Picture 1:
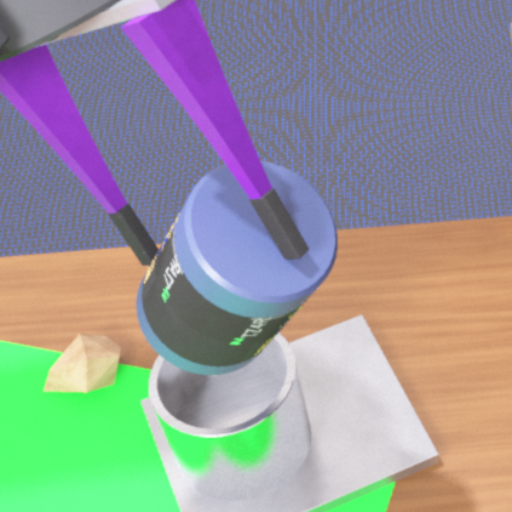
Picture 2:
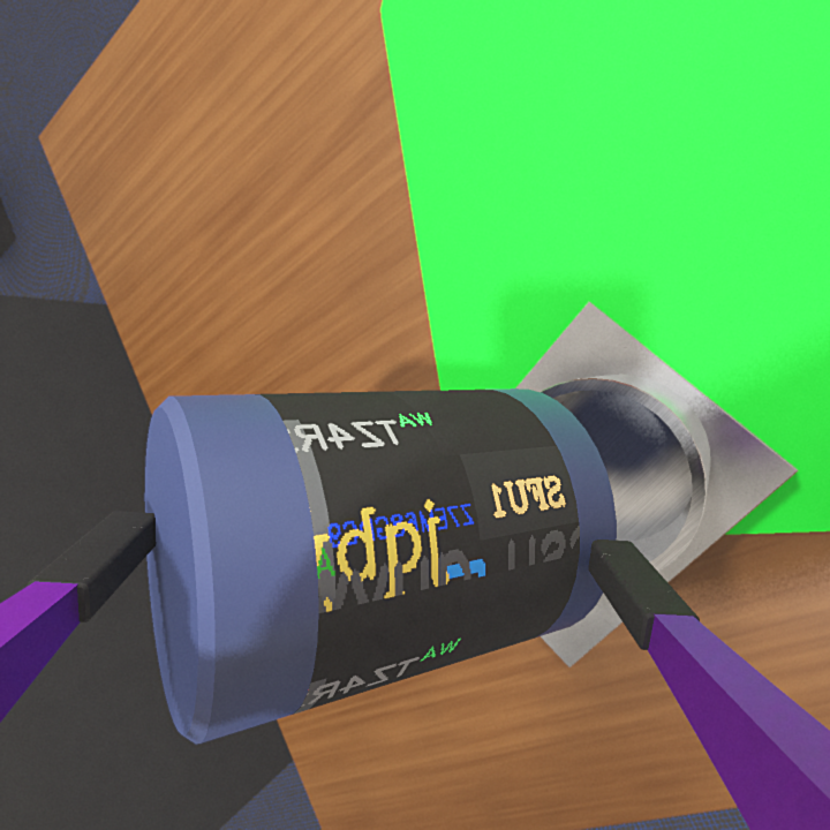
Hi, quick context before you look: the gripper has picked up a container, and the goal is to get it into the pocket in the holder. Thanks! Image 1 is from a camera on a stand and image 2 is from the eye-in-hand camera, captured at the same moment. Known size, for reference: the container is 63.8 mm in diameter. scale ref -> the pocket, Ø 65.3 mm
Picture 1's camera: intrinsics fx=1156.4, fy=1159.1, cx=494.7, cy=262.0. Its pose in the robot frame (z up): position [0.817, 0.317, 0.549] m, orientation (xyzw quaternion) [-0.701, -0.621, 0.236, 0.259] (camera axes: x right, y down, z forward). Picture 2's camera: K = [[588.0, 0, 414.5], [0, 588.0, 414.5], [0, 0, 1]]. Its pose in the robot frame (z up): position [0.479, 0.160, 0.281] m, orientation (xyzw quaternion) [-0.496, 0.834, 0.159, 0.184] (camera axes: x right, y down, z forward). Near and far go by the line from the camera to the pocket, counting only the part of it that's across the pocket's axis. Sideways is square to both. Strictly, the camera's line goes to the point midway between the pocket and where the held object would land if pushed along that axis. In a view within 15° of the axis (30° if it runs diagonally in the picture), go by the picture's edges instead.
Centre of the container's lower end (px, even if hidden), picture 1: (205, 311)
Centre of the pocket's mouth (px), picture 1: (222, 374)
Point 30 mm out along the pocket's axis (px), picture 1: (210, 337)
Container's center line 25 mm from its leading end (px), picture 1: (220, 290)
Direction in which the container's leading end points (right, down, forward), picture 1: [-0.46, 0.41, 0.79]
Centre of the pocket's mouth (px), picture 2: (590, 482)
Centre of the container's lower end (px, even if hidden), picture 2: (525, 506)
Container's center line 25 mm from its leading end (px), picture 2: (449, 518)
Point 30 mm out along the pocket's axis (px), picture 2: (570, 500)
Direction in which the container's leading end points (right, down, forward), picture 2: [0.85, -0.04, 0.52]
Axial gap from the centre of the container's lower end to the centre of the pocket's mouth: 57.7 mm
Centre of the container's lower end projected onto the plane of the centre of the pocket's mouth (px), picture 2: (574, 470)
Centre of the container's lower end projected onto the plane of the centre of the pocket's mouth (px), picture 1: (228, 383)

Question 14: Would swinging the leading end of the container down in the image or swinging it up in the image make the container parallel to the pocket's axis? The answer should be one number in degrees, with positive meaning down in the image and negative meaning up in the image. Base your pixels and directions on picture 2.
-0.5

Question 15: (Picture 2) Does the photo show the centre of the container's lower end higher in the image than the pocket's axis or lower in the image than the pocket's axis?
Higher

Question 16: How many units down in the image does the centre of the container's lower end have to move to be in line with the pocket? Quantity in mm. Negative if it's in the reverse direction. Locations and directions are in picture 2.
3.8

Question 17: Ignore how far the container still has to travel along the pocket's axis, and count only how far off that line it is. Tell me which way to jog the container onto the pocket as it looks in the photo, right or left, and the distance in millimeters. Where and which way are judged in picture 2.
Right, 5.7 millimeters

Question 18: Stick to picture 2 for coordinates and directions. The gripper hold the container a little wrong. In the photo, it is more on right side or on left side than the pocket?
Left side

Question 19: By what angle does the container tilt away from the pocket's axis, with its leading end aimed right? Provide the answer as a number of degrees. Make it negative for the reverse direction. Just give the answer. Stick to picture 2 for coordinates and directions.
31.1

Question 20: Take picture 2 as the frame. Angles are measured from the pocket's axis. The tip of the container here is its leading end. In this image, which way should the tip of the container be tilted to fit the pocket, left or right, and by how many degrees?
Left, 31.1 degrees

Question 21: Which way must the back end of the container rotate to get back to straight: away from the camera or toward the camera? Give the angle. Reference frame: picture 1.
Away from the camera, 23.7°

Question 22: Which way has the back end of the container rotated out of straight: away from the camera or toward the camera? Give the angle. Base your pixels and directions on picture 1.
Toward the camera, 23.7°

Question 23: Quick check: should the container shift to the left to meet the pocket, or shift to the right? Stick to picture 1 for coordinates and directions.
It should shift to the left.

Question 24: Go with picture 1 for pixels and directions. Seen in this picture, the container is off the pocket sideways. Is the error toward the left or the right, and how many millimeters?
Toward the right, 1.3 mm
